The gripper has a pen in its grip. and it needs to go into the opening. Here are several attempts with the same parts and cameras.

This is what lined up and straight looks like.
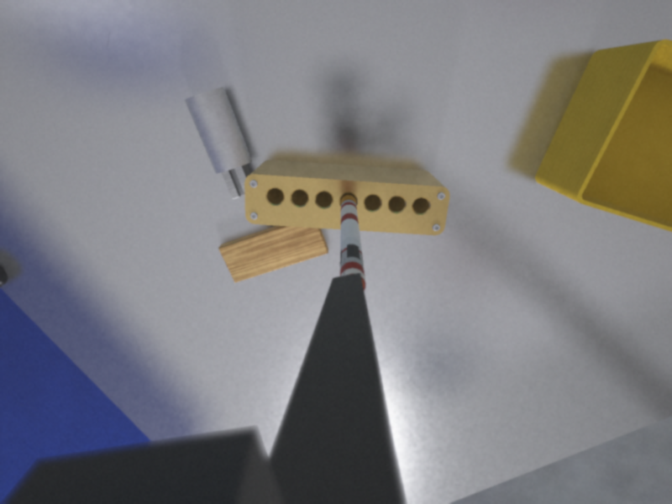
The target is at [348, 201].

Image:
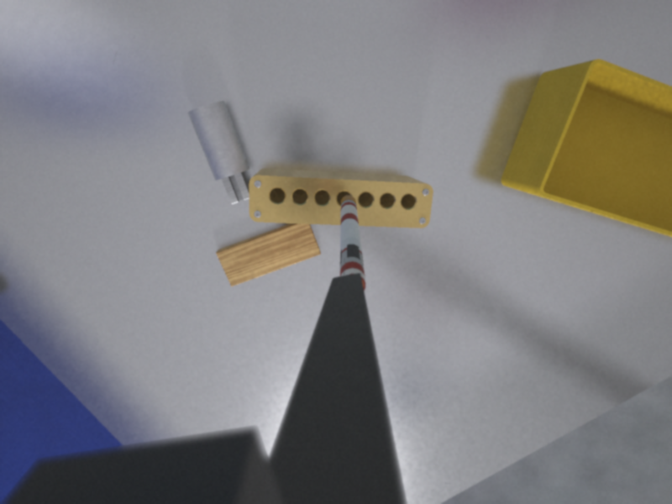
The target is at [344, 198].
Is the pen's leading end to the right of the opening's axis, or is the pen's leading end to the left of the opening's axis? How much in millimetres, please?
left, 1 mm

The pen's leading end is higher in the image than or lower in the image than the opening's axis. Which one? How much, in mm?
higher, 2 mm

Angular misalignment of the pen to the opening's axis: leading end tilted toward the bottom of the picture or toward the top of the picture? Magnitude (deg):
up, 5.3 degrees

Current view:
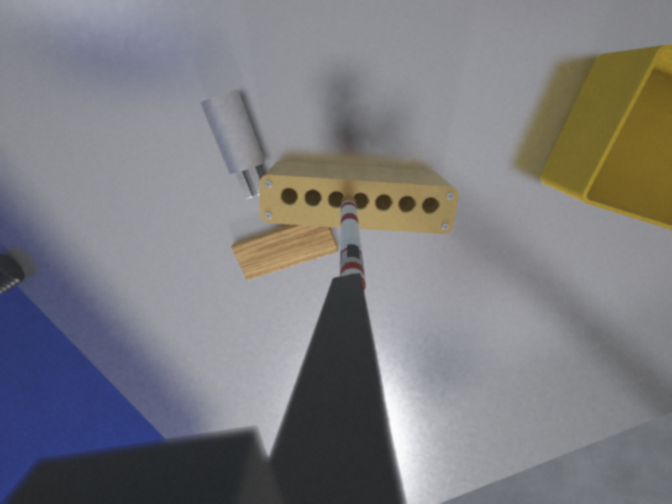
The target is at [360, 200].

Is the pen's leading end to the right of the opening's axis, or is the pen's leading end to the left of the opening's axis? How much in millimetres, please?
left, 7 mm

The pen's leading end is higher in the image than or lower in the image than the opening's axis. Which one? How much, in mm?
higher, 2 mm

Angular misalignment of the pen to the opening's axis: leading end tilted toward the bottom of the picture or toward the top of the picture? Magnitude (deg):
0.0 degrees

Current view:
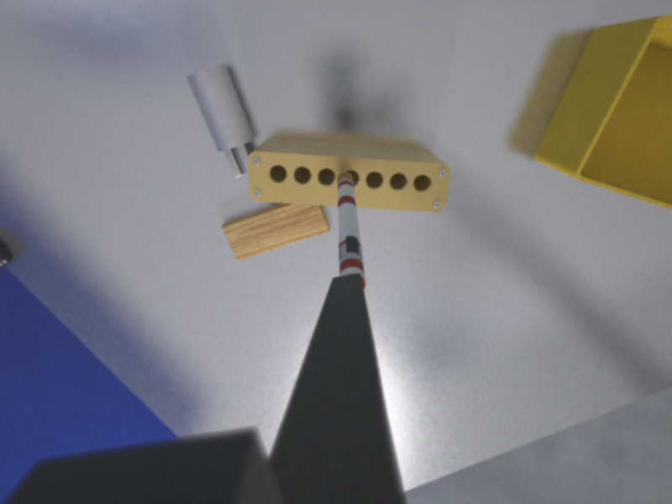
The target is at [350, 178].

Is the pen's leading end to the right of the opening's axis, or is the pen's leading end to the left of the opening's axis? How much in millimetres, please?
left, 3 mm

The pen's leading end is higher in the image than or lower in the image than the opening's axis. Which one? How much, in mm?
higher, 2 mm

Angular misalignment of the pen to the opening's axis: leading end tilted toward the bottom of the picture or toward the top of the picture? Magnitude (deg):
up, 5.1 degrees
